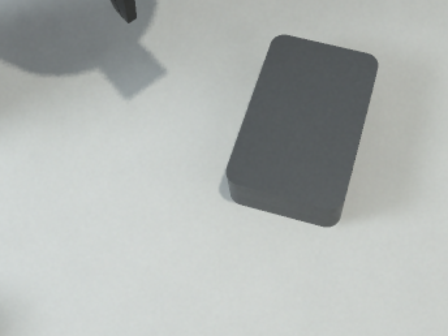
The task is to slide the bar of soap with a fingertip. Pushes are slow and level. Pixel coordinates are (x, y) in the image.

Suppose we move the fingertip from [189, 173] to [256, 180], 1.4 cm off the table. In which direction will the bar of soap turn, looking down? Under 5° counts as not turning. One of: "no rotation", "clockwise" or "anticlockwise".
anticlockwise
